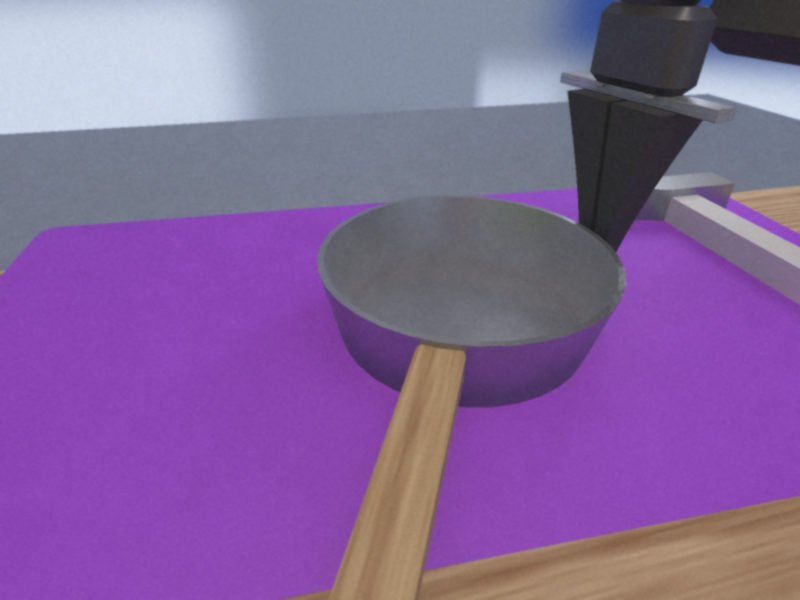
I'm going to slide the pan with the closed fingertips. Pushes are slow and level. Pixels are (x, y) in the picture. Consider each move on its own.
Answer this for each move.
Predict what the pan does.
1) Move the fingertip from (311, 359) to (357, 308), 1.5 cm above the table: It slides, and turns clockwise by about 15° (seen from above).
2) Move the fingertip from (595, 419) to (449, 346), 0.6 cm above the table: It slides, and turns clockwise by about 20° (seen from above).
